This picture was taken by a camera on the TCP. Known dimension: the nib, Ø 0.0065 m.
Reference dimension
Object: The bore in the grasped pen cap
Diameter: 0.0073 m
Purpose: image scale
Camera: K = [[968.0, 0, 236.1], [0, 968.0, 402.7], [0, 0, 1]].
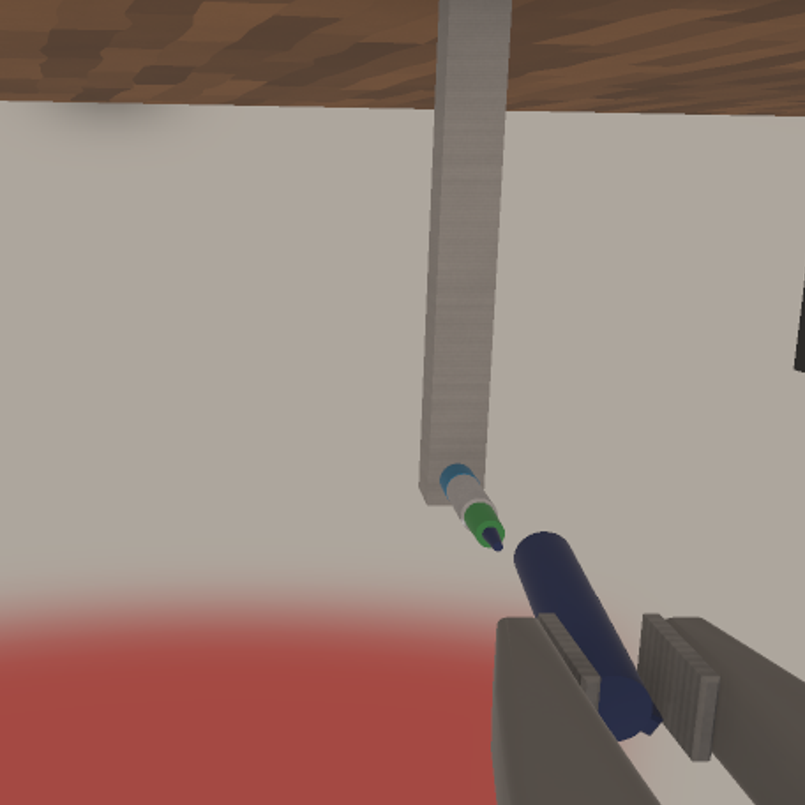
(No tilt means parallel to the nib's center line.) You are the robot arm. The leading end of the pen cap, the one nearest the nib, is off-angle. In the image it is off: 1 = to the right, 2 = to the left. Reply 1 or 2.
1
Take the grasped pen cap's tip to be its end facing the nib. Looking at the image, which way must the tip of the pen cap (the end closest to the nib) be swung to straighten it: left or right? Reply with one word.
left
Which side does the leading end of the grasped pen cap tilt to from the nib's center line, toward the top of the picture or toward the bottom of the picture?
up
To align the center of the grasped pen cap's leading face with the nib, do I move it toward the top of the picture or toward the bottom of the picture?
down
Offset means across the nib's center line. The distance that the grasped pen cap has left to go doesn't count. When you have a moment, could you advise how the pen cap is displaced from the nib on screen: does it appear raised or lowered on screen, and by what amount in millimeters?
Raised, 9.6 mm
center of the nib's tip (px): [498, 547]
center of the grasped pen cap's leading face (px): [542, 557]
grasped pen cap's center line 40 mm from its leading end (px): [608, 699]
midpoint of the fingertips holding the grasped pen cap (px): [594, 650]
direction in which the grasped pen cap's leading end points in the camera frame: [0.10, -0.29, 0.95]
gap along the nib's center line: 29.8 mm
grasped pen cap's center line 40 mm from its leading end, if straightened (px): [629, 676]
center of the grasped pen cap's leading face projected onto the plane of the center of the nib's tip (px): [501, 500]
